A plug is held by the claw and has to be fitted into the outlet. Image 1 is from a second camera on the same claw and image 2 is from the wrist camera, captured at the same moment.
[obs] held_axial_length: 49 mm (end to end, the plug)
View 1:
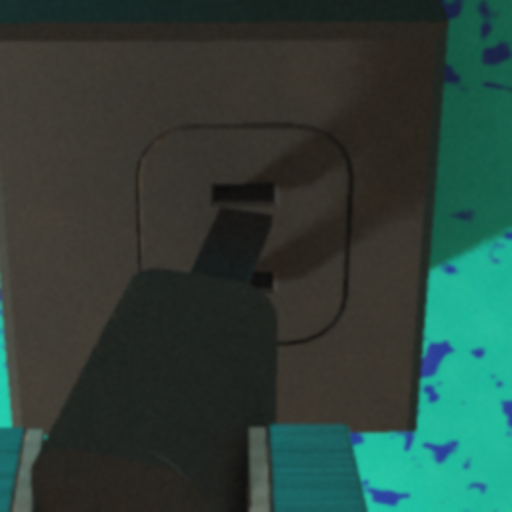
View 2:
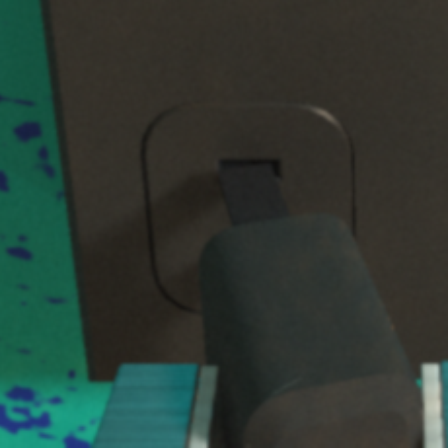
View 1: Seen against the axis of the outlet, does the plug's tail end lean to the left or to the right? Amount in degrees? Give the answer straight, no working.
left, 15.5°

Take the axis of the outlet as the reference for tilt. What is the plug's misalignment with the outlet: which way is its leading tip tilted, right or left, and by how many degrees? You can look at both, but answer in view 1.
Right, 15.5 degrees

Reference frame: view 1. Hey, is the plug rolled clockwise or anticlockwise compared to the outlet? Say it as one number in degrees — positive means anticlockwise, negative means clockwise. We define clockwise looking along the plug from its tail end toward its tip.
0.0

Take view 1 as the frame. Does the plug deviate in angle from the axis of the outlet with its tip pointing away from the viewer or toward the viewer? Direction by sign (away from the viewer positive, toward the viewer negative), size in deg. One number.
-1.3

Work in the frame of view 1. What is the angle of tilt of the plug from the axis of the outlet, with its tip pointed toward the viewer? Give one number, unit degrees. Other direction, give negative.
1.3

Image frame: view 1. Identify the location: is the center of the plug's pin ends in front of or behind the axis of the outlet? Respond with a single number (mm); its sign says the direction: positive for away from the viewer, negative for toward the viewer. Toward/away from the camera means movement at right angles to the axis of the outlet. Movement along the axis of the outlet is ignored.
1.2
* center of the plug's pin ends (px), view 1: (246, 258)
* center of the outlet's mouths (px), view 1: (244, 239)
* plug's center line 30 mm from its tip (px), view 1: (174, 432)
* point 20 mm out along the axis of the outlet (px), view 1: (248, 344)
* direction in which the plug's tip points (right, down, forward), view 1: [0.25, -0.45, 0.86]
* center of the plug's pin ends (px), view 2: (246, 215)
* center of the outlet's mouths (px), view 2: (250, 213)
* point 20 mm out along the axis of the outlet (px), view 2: (234, 321)
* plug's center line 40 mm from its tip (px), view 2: (321, 441)
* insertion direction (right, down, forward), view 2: [-0.02, -0.44, 0.90]
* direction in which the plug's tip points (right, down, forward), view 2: [-0.28, -0.39, 0.88]
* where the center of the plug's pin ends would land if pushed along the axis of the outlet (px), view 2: (247, 205)
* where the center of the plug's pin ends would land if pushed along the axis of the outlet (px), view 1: (246, 247)

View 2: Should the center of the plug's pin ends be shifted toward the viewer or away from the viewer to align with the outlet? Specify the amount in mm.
away, 1.2 mm

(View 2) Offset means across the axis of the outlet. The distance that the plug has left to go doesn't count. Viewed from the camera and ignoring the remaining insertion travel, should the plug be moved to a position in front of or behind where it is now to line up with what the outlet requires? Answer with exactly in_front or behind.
behind
